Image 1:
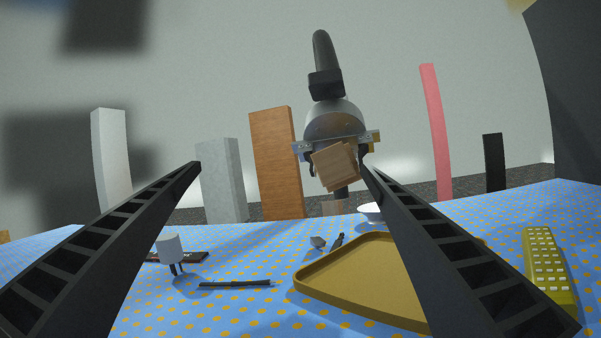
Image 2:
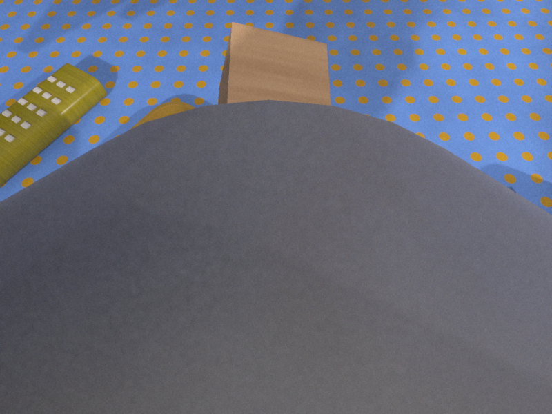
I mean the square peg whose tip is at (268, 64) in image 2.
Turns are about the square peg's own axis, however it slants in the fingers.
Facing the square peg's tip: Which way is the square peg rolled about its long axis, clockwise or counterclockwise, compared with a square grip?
Counterclockwise

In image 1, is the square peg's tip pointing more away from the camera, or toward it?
Toward

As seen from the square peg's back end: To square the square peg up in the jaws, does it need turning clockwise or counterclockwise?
Counterclockwise

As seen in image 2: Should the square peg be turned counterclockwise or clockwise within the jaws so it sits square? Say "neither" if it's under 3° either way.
Counterclockwise
